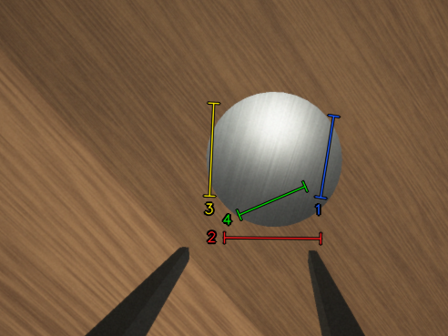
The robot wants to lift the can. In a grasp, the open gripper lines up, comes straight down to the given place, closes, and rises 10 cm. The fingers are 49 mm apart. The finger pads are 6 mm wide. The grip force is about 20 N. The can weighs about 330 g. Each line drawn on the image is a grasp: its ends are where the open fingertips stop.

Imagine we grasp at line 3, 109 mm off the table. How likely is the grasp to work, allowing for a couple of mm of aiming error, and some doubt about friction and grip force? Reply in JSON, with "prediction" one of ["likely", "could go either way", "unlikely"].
{"prediction": "unlikely"}
